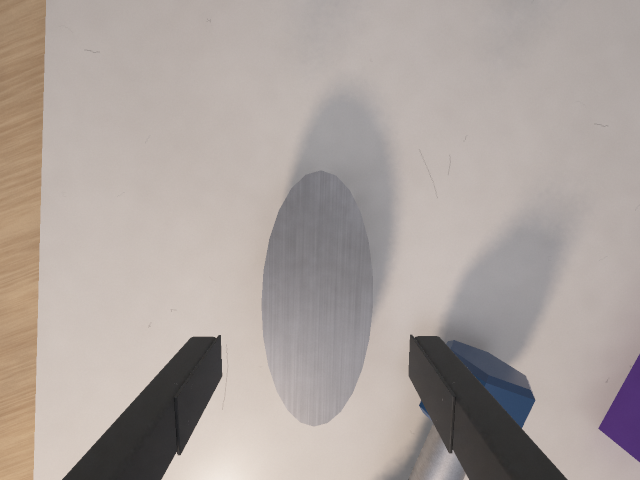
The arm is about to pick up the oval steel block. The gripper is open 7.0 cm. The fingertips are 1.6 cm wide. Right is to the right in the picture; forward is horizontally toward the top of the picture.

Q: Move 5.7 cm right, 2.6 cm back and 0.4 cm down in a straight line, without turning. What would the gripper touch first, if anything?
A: Nothing
